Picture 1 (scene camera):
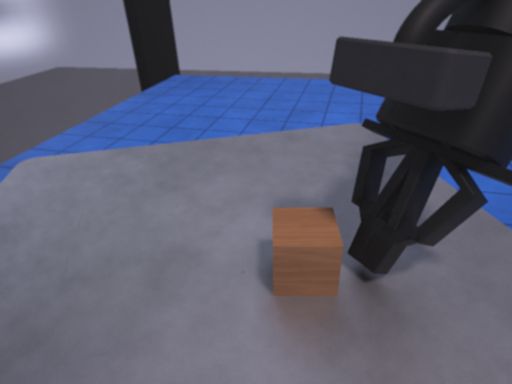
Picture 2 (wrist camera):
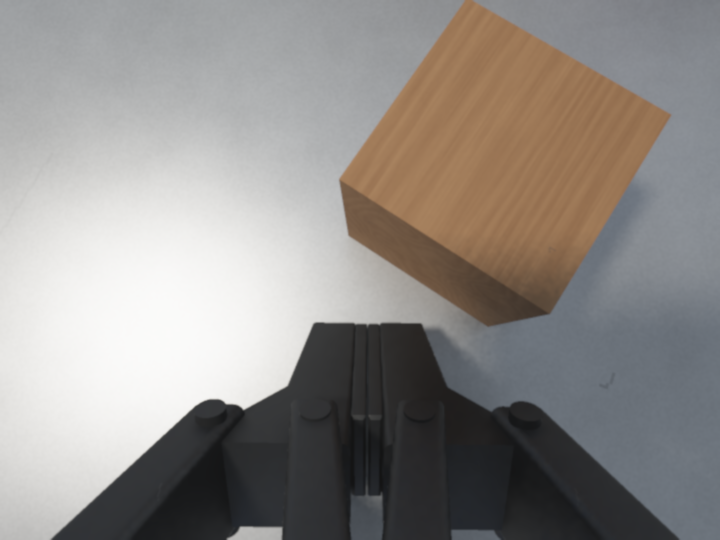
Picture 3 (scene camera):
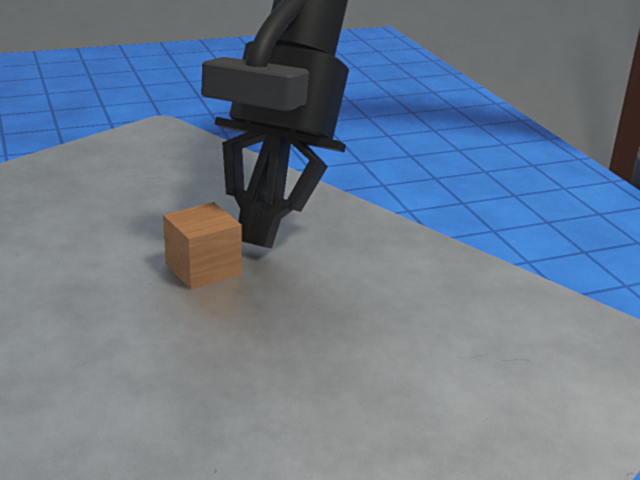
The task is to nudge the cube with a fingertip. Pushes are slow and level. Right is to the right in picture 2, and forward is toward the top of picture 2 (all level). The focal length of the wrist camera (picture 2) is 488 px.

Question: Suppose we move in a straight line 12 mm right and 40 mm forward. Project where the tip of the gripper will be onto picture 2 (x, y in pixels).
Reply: (418, 176)

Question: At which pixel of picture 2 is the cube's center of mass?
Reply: (479, 186)

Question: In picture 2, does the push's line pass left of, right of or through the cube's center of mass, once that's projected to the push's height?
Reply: Left of it

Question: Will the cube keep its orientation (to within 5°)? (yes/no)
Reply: no

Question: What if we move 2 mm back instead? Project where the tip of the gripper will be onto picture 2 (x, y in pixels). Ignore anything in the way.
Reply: (367, 364)

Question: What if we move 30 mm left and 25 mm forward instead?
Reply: (232, 240)

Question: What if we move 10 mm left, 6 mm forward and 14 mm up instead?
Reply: (313, 325)
